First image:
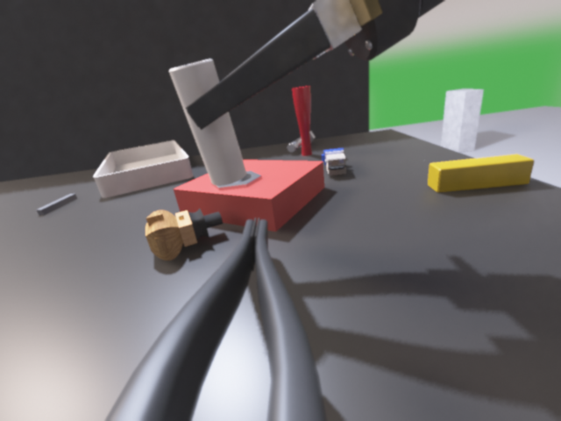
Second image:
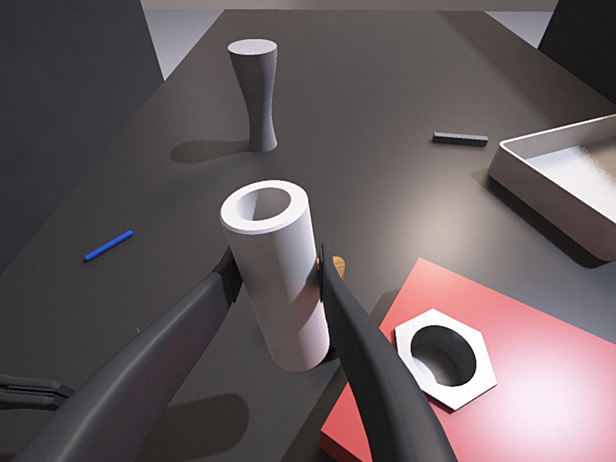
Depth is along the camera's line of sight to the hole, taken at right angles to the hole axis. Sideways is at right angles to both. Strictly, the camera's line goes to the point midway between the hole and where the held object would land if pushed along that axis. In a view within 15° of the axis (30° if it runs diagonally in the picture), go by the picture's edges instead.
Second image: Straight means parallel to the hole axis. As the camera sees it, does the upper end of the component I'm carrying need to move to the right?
Yes

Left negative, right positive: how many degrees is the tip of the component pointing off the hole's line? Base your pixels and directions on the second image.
9°

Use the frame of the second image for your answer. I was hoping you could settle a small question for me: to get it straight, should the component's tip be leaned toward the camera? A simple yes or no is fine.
No

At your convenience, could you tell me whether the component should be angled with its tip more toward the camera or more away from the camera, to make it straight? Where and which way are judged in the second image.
Away

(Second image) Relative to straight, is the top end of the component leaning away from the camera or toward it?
It leans 2 degrees away from the camera.

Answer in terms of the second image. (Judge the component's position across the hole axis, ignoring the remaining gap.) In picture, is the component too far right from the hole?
No

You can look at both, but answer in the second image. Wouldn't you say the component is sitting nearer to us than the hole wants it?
Yes
